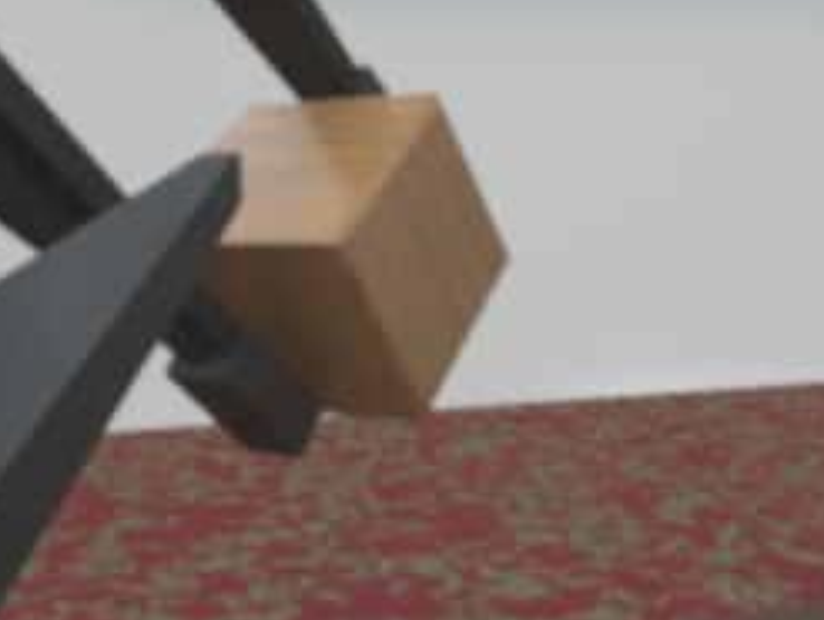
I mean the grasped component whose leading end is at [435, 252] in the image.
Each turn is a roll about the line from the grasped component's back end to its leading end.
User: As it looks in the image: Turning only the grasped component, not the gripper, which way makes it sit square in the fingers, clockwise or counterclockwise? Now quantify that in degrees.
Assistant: counterclockwise, 13°
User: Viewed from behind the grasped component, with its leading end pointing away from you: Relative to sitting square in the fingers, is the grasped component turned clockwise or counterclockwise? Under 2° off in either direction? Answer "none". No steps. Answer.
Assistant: counterclockwise
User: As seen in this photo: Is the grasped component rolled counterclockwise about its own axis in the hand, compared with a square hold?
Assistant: no
